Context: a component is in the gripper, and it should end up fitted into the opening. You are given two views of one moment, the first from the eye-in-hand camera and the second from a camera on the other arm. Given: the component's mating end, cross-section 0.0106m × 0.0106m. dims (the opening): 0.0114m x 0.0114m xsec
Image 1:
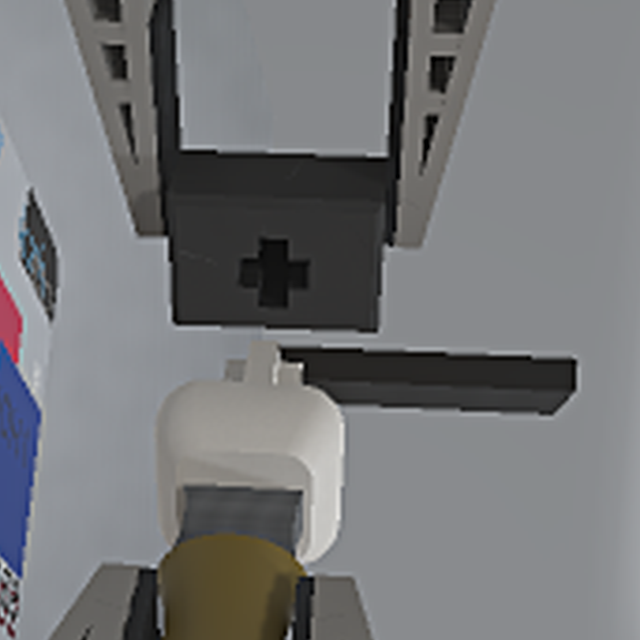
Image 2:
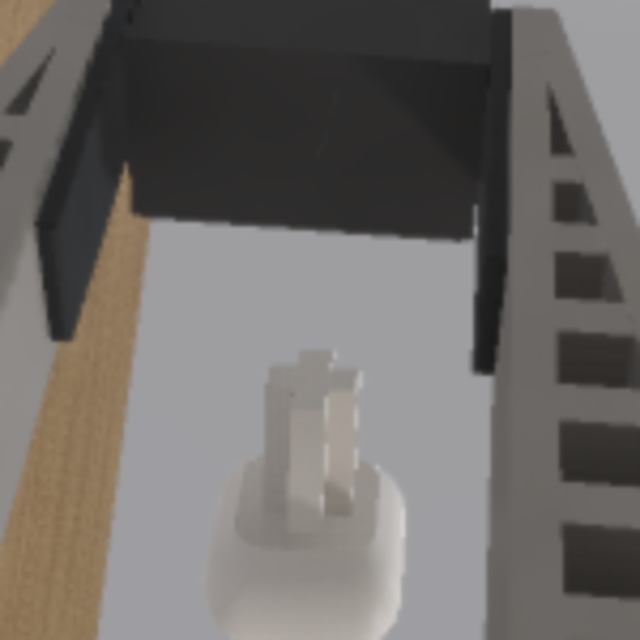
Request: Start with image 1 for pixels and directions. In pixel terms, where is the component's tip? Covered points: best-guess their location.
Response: [264, 373]
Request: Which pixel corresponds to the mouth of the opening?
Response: [273, 273]
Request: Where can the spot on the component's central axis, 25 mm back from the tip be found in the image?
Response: [250, 464]
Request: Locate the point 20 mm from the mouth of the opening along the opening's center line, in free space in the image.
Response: [263, 330]
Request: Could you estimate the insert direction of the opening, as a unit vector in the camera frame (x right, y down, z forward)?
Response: [0.05, -0.64, 0.77]
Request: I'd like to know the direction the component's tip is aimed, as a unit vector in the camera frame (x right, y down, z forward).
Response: [0.05, -0.64, 0.77]
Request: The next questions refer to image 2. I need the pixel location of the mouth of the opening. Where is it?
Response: [310, 175]
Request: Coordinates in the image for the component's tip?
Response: [313, 377]
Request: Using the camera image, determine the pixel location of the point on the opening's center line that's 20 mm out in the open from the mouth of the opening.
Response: [305, 328]
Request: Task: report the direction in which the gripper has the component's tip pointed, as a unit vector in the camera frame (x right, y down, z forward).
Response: [0.05, -0.86, -0.50]
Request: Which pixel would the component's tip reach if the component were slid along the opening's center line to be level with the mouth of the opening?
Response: [320, 164]
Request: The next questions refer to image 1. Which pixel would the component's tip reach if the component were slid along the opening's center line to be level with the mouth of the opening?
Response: [278, 287]
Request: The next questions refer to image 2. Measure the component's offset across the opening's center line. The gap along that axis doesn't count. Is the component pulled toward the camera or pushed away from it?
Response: pushed
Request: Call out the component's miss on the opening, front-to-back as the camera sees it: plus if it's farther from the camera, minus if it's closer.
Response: +2.2 mm
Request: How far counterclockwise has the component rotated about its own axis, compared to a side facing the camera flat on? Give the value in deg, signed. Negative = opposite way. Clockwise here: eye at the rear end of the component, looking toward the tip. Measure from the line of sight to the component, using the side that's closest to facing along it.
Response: 4
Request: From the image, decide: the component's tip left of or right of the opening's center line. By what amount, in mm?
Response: 1.0 mm right
